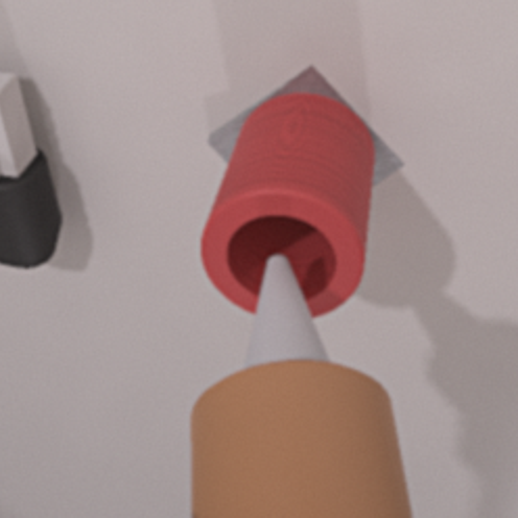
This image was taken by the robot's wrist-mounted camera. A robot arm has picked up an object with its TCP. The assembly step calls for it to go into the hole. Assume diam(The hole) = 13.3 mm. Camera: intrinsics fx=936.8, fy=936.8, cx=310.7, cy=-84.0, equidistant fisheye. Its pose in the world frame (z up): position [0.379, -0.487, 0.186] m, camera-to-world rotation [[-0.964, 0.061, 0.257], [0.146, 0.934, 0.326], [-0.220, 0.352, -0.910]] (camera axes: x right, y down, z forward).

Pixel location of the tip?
(277, 262)
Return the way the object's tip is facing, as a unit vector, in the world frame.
[0.29, -0.14, -0.95]
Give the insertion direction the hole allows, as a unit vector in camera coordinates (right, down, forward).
[0.11, -0.26, 0.96]
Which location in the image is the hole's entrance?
(281, 260)
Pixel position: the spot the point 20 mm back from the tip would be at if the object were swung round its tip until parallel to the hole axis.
(250, 374)
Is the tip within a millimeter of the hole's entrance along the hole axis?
yes
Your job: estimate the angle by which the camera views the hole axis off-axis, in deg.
37
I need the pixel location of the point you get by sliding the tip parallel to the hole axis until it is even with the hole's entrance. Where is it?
(278, 260)
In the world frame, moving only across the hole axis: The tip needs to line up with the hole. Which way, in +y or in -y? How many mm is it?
0 mm
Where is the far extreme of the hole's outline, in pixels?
(271, 301)
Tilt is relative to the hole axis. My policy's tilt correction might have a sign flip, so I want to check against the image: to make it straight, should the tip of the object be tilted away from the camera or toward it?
The tip should be tilted away from the camera.
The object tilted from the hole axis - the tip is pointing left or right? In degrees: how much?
13° left
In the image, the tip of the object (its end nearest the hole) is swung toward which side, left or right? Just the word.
left
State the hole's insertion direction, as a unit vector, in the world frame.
[0.13, 0.09, -0.99]
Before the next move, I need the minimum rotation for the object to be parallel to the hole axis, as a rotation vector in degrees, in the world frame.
[13, 9, 2]
